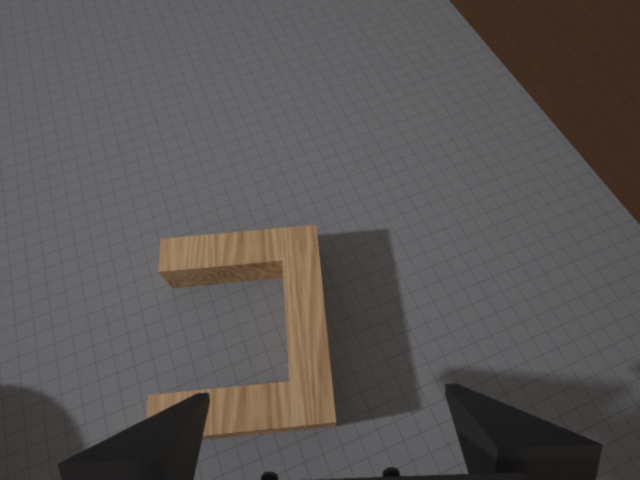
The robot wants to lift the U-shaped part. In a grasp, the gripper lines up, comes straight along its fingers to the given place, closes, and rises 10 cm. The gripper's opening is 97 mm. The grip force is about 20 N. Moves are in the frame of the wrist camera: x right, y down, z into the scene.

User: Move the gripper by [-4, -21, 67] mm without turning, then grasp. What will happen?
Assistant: It's held firmly, and lifts cleanly.

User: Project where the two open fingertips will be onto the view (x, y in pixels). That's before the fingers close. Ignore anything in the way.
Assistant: [232, 316] and [404, 310]

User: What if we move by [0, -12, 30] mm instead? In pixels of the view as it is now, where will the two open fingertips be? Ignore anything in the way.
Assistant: [225, 348] and [427, 341]

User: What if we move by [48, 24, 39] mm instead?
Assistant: [325, 418] and [519, 411]

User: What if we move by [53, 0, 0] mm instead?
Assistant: [339, 396] and [574, 388]

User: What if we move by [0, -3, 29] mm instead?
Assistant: [224, 369] and [428, 361]
